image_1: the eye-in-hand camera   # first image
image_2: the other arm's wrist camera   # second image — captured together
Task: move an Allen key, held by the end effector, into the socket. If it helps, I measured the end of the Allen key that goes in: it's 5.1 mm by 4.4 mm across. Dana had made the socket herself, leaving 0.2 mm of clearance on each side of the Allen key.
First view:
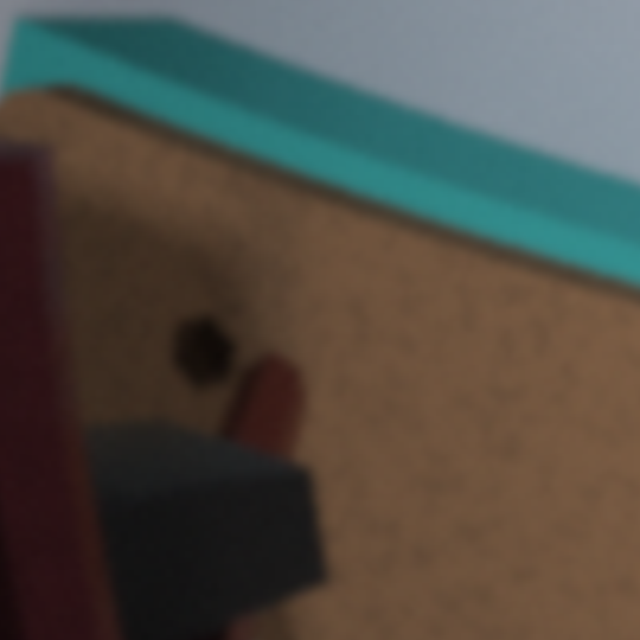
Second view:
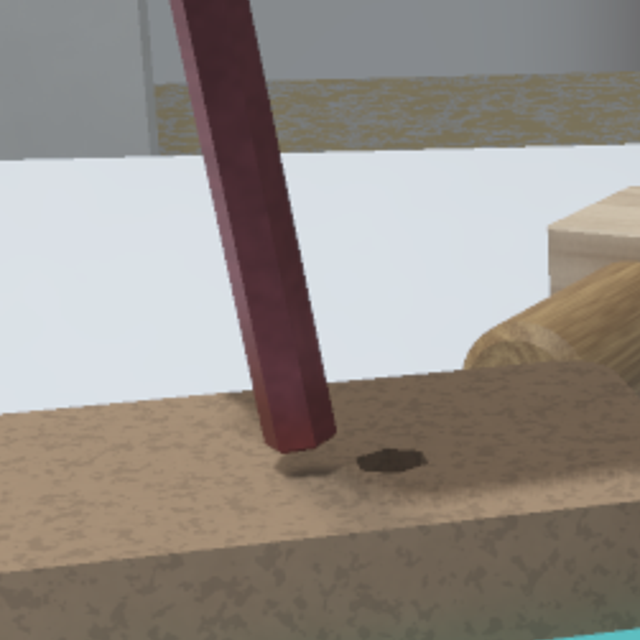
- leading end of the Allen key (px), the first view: (275, 386)
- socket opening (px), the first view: (203, 352)
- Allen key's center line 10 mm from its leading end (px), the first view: (261, 426)
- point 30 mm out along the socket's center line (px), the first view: (69, 457)
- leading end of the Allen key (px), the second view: (301, 442)
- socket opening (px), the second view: (391, 460)
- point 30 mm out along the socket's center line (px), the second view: (368, 32)
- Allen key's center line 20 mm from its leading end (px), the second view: (243, 162)
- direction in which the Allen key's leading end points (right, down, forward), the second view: [0.15, 0.94, 0.30]
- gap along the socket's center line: 2.1 mm
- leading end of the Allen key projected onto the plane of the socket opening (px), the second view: (303, 470)
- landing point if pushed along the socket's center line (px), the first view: (282, 380)
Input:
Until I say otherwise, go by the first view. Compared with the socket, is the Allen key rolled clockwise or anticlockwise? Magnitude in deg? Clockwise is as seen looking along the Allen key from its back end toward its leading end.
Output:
17° anticlockwise
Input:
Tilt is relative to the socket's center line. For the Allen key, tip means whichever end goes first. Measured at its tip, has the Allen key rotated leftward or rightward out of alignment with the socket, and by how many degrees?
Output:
Leftward, 7°
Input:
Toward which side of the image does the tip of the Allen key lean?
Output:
Left
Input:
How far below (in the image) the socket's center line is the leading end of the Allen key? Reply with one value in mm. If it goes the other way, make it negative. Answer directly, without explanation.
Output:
1.5
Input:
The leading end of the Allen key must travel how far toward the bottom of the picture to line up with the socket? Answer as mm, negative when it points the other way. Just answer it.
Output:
-1.5
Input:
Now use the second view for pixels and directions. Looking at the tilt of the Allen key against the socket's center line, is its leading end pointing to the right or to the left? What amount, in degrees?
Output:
8° right
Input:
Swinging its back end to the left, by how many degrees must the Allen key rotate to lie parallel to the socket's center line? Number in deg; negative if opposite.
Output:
-8
